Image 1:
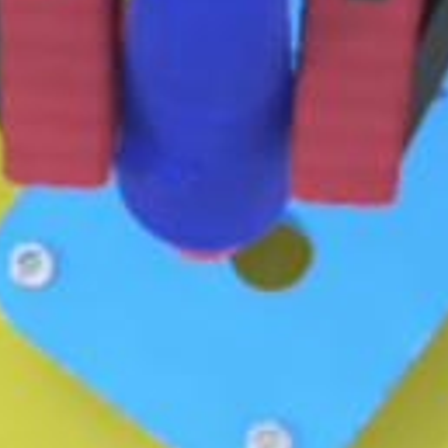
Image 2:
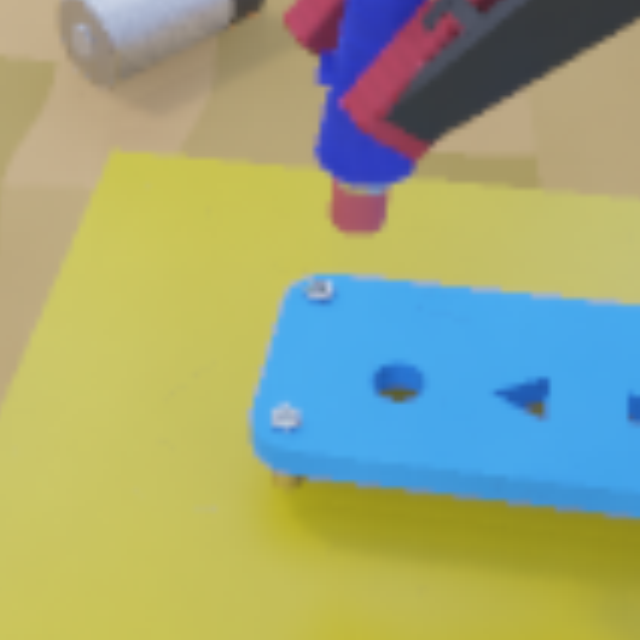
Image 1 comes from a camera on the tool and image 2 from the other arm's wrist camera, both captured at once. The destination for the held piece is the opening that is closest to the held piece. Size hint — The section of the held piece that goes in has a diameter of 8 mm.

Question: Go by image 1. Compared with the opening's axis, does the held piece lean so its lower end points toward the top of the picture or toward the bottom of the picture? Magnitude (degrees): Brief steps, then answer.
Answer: Lower end at [205, 215]
30 mm back along its center line: [208, 50]
If it were straight, that would be at [173, 88]
The difference has a component of 38.6 px toward the top of the picture
At about 15.22 px/mm, that's 38.6 / 15.22 = 2.5 mm
Its top leans asin(2.5 / 30) = 5° that way, so its lower end points toward the bottom of the picture
Answer: down, 5°
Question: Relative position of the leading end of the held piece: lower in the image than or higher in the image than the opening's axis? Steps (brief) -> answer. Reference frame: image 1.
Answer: Lower end at [205, 215], opening at [271, 249]
Gap along the axis ≈ 29.5 mm
Pushed straight in, it lands at [226, 300]
Its miss has a component of 49.9 px toward the bottom of the picture
Scale that way ≈ 10.41 px/mm
Offset = 49.9 / 10.41 = 4.8 mm
Answer: lower
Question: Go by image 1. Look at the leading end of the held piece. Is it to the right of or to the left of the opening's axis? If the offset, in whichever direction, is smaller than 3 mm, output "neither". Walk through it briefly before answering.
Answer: Lower end at [205, 215], opening at [271, 249]
Gap along the axis ≈ 29.5 mm
Pushed straight in, it lands at [226, 300]
Its miss has a component of 44.9 px to the left
Scale that way ≈ 10.44 px/mm
Offset = 44.9 / 10.44 = 4.3 mm
Answer: left
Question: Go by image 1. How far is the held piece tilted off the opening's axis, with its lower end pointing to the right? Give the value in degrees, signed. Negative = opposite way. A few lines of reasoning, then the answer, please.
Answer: Lower end at [205, 215]
30 mm back along its center line: [208, 50]
If it were straight, that would be at [173, 88]
The difference has a component of 34.7 px to the right
At about 15.24 px/mm, that's 34.7 / 15.24 = 2.3 mm
Its top leans asin(2.3 / 30) = 4° that way, so its lower end points to the left
Answer: -4
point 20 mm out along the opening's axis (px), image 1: [263, 188]
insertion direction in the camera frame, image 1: [0.08, 0.01, 1.00]
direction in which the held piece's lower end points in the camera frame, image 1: [0.01, 0.09, 1.00]
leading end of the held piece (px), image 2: [357, 218]
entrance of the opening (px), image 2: [399, 382]
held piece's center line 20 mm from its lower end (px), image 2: [373, 102]
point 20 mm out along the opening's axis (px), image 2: [401, 277]
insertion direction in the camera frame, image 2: [0.03, 0.78, 0.62]
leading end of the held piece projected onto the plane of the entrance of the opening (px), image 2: [357, 375]
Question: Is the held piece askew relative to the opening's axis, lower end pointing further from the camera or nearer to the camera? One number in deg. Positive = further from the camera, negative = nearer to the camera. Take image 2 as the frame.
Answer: 1
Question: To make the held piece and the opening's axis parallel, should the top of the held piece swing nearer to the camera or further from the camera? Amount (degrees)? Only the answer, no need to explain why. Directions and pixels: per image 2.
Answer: further, 1°
